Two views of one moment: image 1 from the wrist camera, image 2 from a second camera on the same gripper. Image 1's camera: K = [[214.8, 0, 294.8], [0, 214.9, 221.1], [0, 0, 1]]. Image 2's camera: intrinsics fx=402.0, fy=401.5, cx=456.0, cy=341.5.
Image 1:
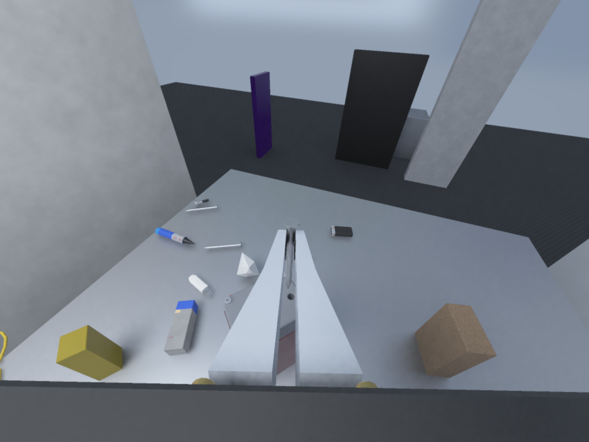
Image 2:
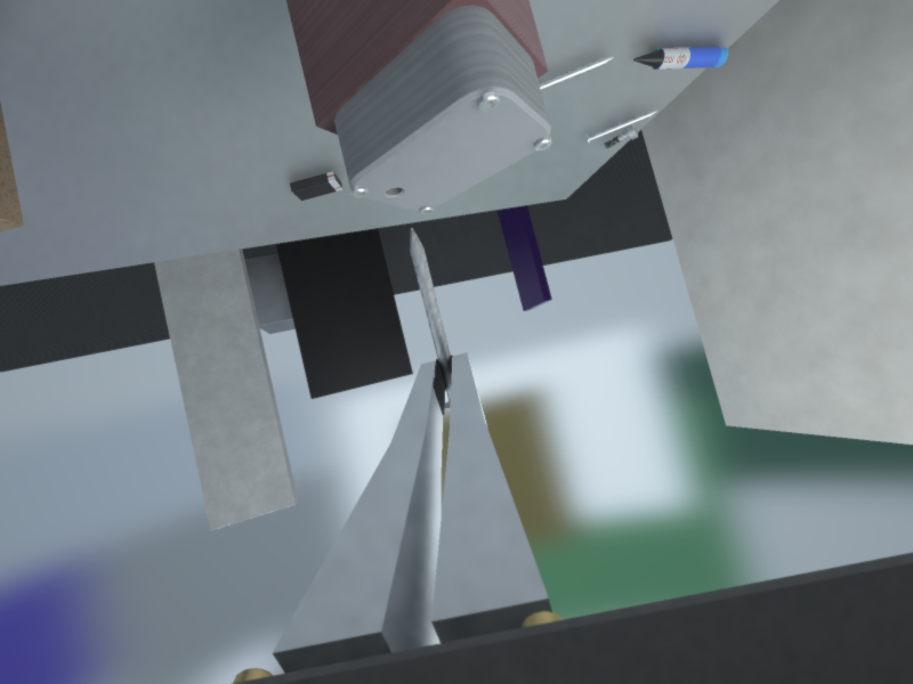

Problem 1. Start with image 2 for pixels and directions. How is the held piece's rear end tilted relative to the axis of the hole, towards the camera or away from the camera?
Away
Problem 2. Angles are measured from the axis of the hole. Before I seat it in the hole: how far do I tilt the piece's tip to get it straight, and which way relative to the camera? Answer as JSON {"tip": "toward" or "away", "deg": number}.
{"tip": "away", "deg": 9}
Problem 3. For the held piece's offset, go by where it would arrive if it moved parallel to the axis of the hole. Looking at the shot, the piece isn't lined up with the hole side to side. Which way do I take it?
Left
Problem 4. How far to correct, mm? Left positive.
3.0 mm
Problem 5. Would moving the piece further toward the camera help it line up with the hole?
No
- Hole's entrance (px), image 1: (291, 296)
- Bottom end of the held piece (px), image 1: (287, 288)
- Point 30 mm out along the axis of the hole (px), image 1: (292, 278)
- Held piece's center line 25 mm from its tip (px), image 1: (289, 268)
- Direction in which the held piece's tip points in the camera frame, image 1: [-0.06, 0.83, 0.55]
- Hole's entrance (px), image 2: (394, 193)
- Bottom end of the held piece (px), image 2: (411, 228)
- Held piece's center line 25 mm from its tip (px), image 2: (428, 293)
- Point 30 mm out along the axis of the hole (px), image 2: (413, 268)
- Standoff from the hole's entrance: 15.6 mm
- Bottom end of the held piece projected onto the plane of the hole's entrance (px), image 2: (401, 189)
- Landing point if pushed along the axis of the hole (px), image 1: (287, 297)
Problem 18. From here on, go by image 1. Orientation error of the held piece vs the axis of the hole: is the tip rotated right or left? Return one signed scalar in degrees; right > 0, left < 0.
-1
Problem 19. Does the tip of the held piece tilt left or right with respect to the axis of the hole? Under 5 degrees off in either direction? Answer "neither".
neither
